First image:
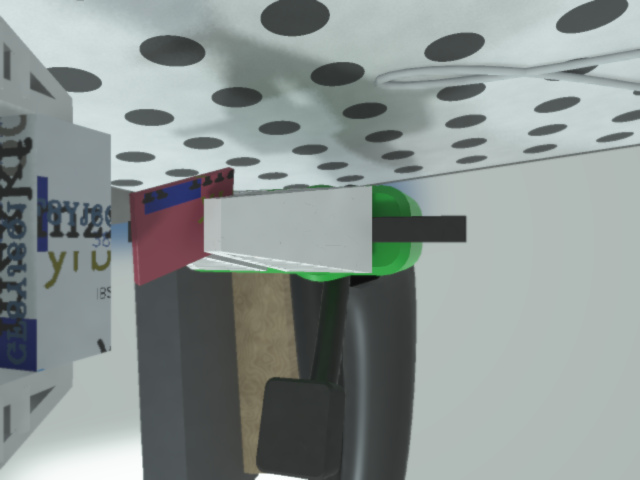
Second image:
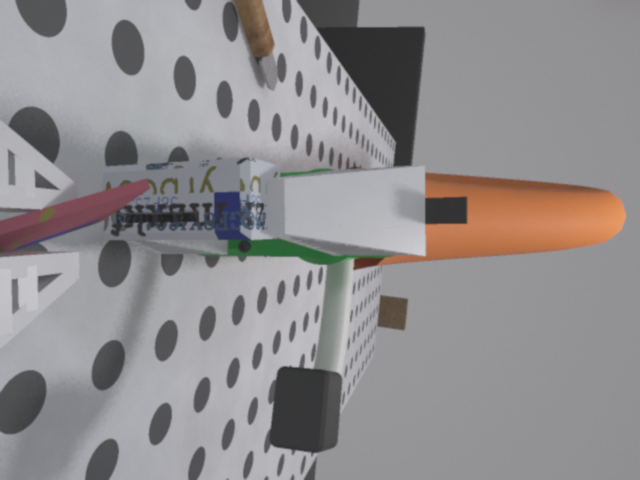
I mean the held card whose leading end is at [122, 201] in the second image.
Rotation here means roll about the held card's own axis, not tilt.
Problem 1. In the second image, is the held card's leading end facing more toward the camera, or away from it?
Away

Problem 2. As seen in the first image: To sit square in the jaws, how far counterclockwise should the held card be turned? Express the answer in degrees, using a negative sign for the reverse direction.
15.8

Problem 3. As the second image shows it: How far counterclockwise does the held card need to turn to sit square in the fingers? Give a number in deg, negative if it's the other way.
-15.8
